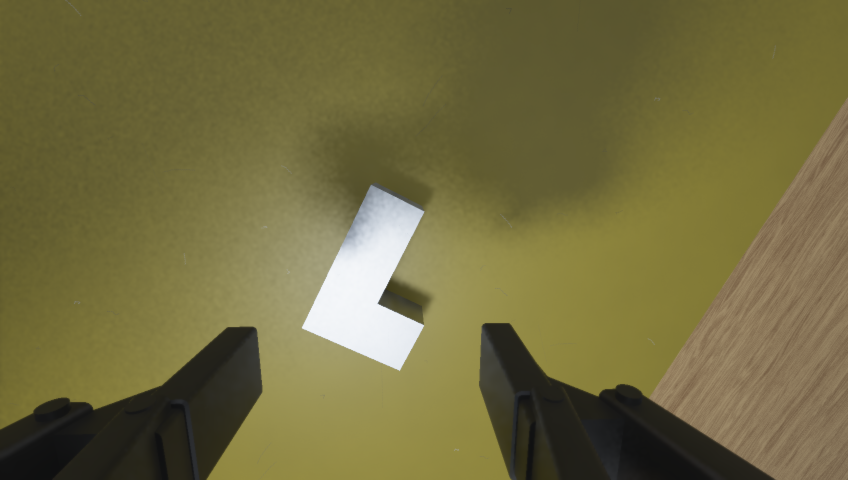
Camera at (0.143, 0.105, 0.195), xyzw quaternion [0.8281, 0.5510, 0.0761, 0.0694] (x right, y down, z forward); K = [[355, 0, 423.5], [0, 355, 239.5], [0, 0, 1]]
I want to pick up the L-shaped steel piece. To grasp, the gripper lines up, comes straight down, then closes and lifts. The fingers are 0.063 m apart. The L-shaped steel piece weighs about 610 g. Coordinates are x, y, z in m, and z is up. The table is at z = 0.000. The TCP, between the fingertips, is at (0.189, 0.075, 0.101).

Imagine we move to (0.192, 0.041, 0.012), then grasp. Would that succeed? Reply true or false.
false

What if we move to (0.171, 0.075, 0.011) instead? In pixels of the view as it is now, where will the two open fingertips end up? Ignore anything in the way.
(313, 240) and (433, 240)

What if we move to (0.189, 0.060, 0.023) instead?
(296, 288) and (422, 287)

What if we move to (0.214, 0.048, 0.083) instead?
(245, 420) and (424, 415)

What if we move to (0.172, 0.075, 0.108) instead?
(216, 319) and (462, 315)
